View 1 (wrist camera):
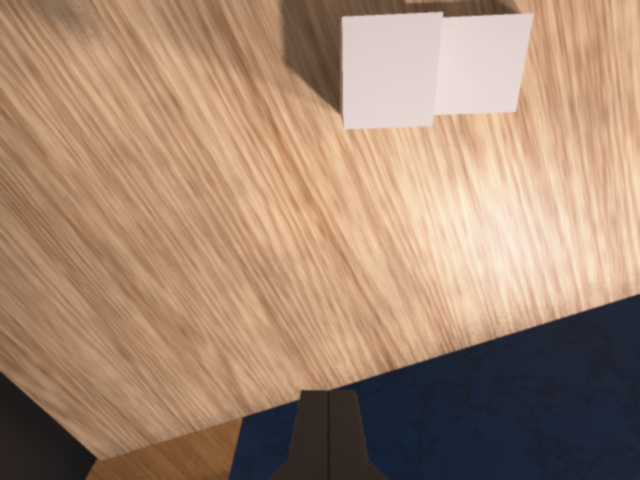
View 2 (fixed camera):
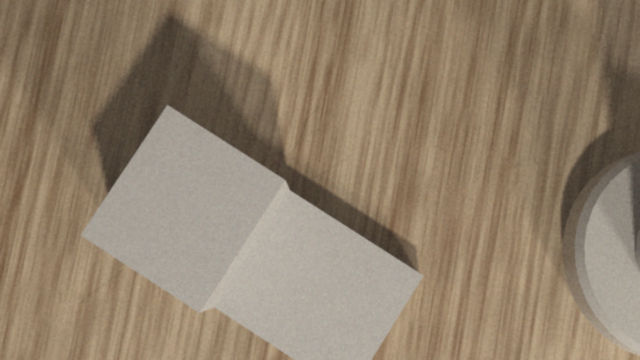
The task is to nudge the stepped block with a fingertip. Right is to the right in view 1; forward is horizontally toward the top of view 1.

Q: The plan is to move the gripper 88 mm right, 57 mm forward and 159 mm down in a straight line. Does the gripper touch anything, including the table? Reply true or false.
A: false
